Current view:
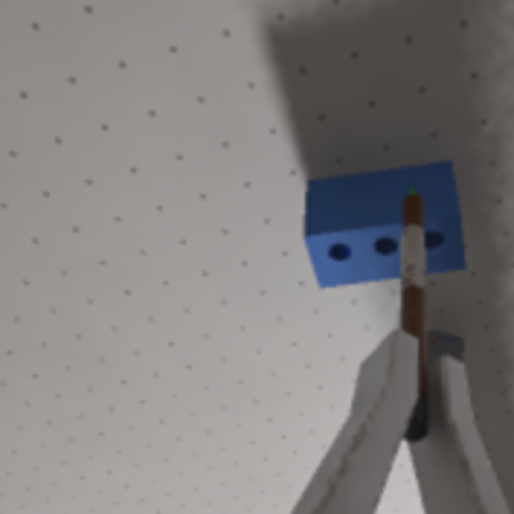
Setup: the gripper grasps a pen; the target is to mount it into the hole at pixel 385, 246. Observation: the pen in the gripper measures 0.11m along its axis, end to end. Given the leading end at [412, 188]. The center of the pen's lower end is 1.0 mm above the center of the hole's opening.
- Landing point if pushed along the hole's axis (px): [412, 186]
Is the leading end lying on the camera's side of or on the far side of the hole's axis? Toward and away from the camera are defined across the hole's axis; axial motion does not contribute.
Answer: Camera's side
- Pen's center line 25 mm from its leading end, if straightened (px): [417, 236]
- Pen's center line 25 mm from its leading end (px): [412, 229]
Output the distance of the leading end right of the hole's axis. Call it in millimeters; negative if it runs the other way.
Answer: 11
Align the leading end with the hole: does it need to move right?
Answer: No
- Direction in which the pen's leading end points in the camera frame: [0.00, -0.69, 0.73]
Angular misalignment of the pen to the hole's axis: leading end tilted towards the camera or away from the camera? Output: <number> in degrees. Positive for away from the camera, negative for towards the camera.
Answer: 6
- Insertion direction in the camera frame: [-0.06, -0.76, 0.65]
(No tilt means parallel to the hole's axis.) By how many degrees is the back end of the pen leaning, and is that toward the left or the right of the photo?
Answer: 3°, toward the left.
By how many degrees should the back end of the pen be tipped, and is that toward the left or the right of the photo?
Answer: 3°, toward the right.
